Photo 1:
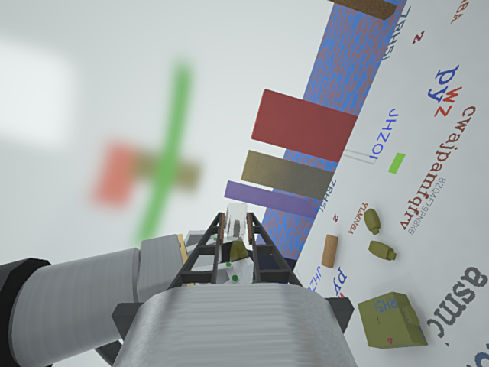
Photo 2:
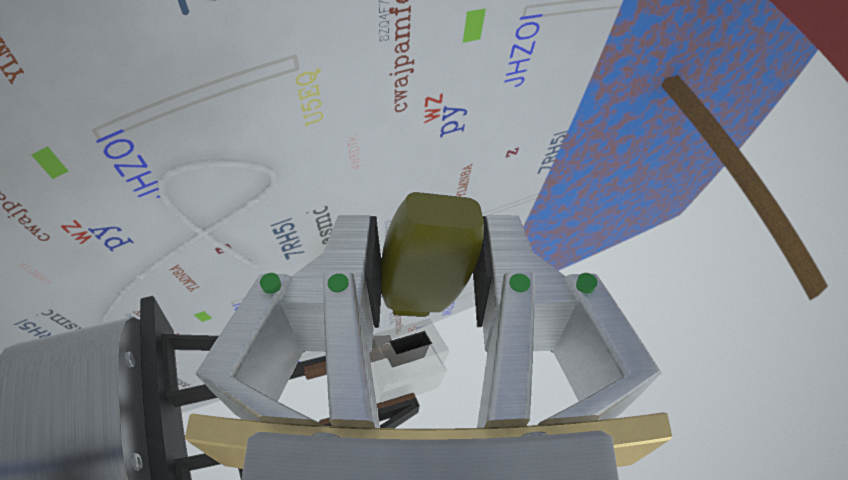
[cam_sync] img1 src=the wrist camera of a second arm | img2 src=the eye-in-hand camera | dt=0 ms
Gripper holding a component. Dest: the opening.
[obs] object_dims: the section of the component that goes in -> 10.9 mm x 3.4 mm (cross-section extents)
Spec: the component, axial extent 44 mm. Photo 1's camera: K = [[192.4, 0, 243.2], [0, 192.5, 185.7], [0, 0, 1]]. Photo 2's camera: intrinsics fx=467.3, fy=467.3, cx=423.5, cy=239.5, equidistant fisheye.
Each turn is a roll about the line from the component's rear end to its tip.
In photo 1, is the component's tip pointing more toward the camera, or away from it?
toward
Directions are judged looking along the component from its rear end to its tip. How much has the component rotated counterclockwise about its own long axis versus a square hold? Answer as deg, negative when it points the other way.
4
